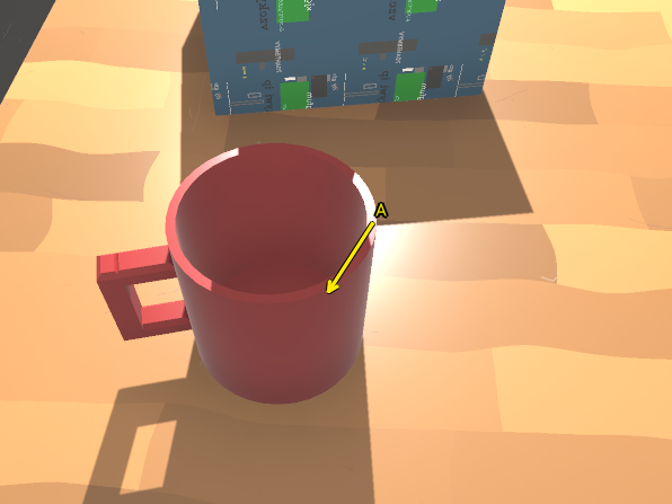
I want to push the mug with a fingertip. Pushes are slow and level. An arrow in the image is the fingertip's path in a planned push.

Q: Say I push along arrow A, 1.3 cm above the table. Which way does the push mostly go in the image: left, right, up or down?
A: down

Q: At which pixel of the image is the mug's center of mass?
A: (261, 289)

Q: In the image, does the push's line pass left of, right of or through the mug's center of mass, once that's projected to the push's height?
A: Right of it

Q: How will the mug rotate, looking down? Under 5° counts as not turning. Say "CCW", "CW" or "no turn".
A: CW
